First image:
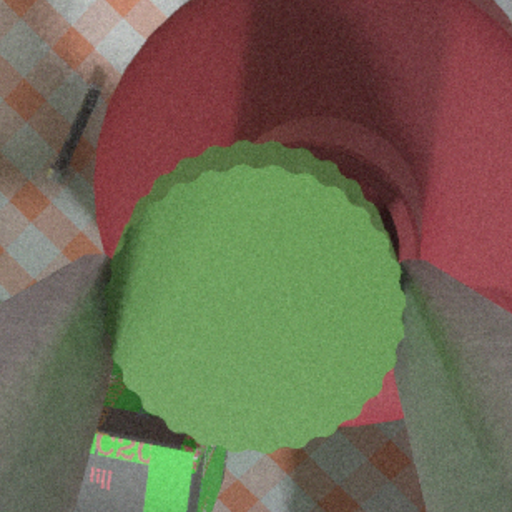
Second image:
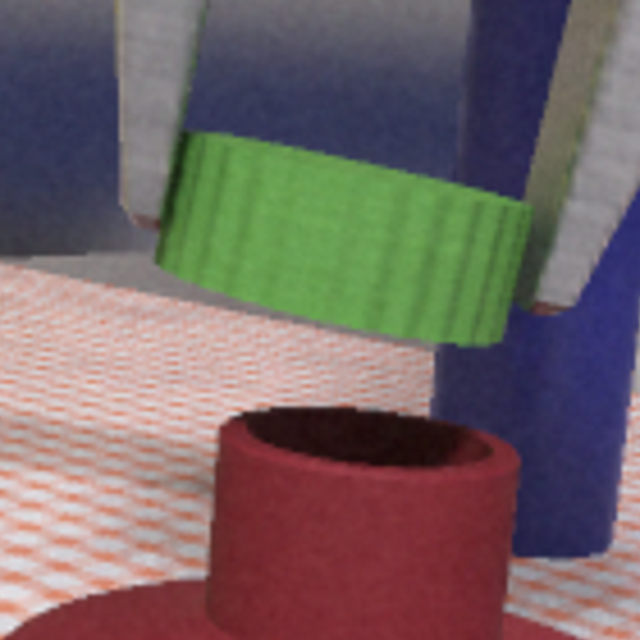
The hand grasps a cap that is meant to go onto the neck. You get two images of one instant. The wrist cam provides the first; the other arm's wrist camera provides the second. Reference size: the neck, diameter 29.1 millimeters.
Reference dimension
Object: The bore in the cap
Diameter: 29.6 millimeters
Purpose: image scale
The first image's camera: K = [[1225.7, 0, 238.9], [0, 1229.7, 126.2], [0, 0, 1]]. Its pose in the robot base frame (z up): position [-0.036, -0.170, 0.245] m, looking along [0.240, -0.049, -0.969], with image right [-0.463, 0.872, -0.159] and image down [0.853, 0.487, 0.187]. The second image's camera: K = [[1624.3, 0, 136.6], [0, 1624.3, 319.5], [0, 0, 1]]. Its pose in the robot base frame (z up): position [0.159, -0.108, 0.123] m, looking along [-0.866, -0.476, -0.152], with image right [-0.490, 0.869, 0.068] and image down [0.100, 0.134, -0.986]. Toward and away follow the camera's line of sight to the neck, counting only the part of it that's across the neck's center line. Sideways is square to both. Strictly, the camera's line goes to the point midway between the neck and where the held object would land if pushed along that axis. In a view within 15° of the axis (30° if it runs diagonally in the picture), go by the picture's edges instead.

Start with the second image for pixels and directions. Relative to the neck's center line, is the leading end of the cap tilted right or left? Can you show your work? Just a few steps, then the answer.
Leading end at (325, 297)
10 mm back along its center line: (349, 196)
If it were straight, that would be at (334, 193)
The difference has a component of 15.0 px right
At about 10.59 px/mm, that's 15.0 / 10.59 = 1.4 mm
Its tail end leans asin(1.4 / 10) = 8° that way, so its leading end points left
=> Left
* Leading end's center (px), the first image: (254, 276)
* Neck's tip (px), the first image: (308, 249)
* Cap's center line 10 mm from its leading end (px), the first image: (254, 304)
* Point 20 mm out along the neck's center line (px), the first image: (291, 299)
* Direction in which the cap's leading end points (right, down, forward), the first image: [0.02, -0.20, 0.98]
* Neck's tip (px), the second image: (368, 437)
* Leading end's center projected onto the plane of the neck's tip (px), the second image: (314, 432)
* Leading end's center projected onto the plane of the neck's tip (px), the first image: (269, 246)
